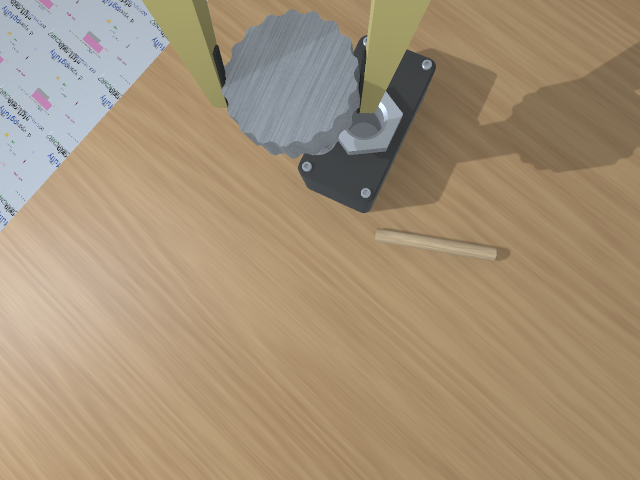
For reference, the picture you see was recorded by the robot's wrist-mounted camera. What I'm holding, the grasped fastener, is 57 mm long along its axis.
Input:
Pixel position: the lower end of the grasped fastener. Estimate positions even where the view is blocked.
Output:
[318, 136]

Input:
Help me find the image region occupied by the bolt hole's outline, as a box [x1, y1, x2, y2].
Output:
[345, 99, 384, 136]

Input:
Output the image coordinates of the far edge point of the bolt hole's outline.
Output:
[363, 99]

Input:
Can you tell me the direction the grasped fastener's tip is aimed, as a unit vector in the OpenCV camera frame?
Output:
[0.18, 0.07, 0.98]

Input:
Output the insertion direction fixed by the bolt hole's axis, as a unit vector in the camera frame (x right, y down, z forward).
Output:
[0.09, 0.09, 0.99]

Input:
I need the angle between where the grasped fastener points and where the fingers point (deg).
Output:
26 degrees

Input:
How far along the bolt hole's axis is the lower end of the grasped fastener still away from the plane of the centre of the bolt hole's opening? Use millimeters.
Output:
20.8 mm

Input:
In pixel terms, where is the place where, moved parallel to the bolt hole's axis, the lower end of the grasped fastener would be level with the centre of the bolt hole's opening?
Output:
[322, 150]

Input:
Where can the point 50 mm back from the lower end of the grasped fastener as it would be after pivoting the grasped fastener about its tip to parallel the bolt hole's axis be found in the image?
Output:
[305, 83]

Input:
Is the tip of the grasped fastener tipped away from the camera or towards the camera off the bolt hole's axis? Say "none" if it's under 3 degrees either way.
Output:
none

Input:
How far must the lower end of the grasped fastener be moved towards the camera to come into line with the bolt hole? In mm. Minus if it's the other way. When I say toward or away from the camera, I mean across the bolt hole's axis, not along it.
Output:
-16.6

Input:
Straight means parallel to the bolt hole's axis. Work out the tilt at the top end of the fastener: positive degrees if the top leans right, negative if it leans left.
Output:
-5°
